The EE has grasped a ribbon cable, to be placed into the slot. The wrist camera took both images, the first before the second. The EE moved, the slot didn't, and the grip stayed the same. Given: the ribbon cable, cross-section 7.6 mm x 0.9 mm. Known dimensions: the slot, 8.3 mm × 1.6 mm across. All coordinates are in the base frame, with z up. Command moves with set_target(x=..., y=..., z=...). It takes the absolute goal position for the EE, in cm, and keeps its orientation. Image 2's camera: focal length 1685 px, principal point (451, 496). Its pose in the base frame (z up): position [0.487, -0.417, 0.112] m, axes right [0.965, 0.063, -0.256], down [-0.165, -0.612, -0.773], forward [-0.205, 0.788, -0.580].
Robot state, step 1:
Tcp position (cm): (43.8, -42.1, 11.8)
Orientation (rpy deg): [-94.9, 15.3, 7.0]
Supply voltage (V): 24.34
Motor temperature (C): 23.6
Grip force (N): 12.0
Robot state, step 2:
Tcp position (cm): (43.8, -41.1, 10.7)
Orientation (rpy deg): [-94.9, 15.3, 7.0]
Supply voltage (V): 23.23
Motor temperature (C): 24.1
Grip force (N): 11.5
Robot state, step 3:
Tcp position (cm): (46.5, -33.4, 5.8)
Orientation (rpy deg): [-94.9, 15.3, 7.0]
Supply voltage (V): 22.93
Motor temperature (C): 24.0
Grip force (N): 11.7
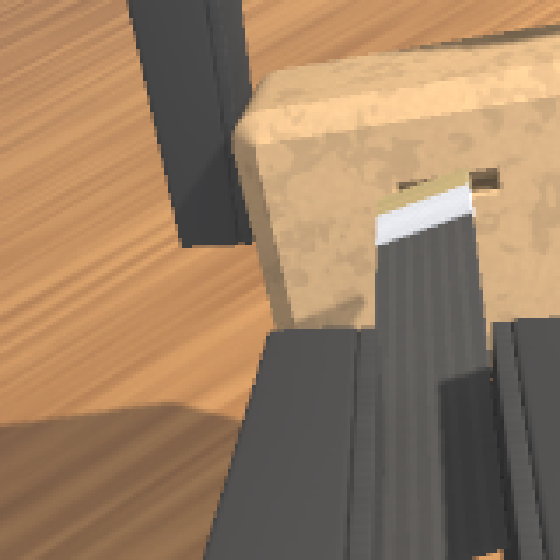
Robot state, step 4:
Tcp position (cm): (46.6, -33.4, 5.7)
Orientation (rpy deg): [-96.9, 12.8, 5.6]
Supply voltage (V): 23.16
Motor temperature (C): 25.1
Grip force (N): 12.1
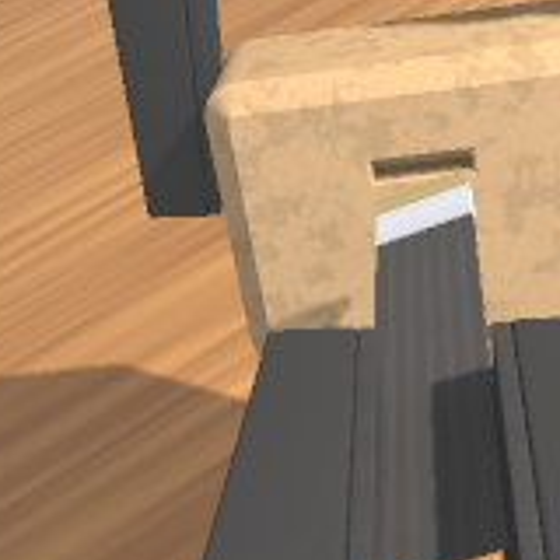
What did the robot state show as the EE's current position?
(46.6, -33.4, 5.7)
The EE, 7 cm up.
set_target(x=46.6, y=-33.4, z=12.7)
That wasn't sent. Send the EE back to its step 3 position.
set_target(x=46.5, y=-33.4, z=5.8)
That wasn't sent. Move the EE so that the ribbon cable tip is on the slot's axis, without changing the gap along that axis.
set_target(x=46.6, y=-33.4, z=5.7)
